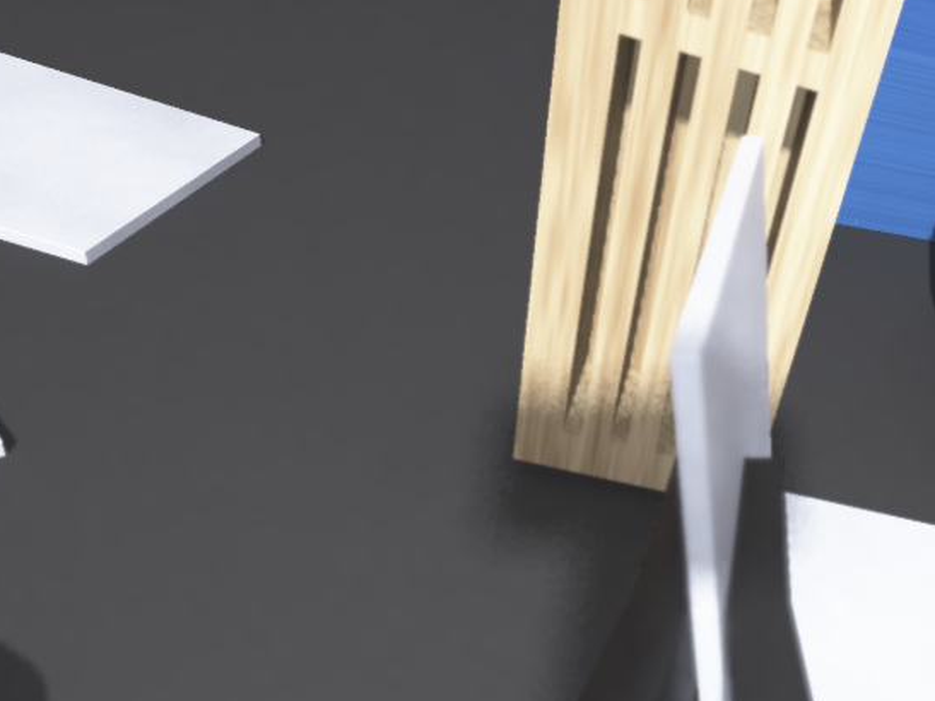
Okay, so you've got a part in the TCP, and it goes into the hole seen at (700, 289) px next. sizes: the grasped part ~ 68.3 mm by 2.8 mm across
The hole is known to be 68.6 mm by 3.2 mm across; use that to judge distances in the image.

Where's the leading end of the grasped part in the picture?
[759, 356]
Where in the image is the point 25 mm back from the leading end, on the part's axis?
[742, 445]
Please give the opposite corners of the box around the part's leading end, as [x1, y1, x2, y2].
[743, 136, 772, 525]
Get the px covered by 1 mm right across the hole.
6.5
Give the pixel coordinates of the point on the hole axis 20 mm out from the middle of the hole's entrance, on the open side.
[685, 360]
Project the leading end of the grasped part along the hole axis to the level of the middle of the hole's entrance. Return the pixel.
[762, 335]
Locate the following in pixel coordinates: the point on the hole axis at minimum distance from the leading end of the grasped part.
[696, 309]
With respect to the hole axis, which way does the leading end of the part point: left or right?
Right
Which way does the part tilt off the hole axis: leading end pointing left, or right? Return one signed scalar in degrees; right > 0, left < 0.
3
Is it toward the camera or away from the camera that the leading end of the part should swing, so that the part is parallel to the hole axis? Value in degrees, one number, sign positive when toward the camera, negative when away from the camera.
4
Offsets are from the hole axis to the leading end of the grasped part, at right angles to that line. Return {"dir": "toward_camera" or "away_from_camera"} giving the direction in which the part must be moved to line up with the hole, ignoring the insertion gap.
{"dir": "toward_camera"}
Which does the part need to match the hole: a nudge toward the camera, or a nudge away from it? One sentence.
It needs a nudge toward the camera.
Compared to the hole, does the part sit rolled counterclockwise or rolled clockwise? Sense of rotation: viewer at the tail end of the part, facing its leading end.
Counterclockwise
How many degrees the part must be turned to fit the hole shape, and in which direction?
15° clockwise
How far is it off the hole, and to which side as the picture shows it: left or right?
11 mm to the right
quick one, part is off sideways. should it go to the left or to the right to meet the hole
to the left
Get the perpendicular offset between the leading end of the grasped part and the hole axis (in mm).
12
